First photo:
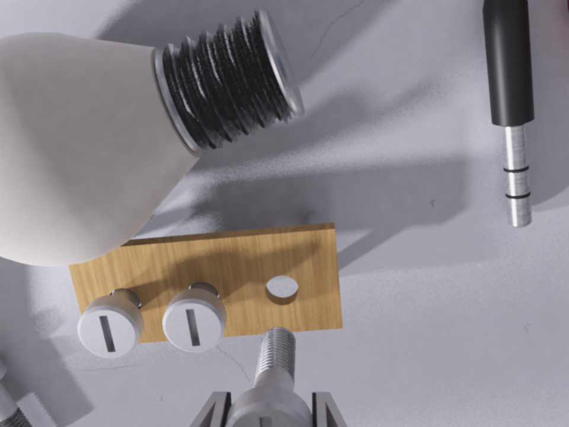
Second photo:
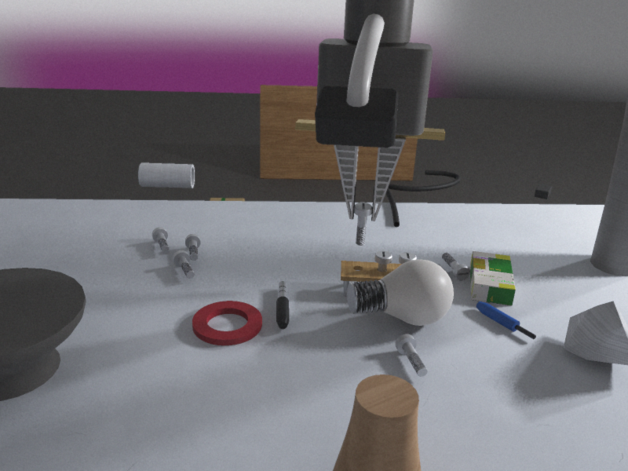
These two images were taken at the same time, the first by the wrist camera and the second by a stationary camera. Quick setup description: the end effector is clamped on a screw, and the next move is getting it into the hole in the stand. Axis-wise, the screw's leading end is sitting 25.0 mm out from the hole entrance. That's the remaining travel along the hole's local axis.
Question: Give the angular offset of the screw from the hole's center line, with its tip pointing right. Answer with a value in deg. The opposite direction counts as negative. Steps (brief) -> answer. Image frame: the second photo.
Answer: Tip at (360, 243)
30 mm back along its center line: (362, 213)
If it were straight, that would be at (362, 211)
The difference has a component of 0.2 px right
At about 1.19 px/mm, that's 0.2 / 1.19 = 0.2 mm
Its tail end leans asin(0.2 / 30) = 0° that way
Answer: 0
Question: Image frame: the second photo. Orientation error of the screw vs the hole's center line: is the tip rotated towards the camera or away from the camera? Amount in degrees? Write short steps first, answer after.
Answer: If it were straight, the screw would be seen about 64° from end-on
It's seen about 57° from end-on
Its tail end leans 64 - 57 = 7° towards the camera, so its tip points away from the camera
Answer: 7° away
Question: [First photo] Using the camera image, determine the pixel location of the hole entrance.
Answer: (282, 290)
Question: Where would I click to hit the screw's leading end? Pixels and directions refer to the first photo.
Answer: (278, 342)
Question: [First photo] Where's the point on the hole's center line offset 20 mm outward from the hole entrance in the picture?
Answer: (279, 332)
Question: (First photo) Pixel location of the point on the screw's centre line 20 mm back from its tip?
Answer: (273, 389)
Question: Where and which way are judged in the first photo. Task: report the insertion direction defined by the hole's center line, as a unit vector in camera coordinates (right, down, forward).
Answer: [0.03, -0.37, 0.93]
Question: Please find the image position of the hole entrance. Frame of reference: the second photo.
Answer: (358, 268)
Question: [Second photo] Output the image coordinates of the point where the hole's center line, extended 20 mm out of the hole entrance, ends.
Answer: (359, 248)
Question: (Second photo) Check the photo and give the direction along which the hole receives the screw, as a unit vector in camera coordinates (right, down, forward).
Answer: [-0.04, 0.90, 0.43]
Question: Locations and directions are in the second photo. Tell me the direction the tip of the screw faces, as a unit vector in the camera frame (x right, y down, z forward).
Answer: [-0.03, 0.85, 0.53]
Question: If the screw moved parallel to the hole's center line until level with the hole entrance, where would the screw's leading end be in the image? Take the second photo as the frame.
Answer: (358, 268)
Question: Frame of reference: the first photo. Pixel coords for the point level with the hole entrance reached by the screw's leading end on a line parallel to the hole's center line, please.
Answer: (282, 288)
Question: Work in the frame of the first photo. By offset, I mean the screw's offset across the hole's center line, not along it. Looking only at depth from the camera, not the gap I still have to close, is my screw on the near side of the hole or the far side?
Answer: It's on the near side.
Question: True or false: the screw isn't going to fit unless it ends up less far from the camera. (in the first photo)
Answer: False
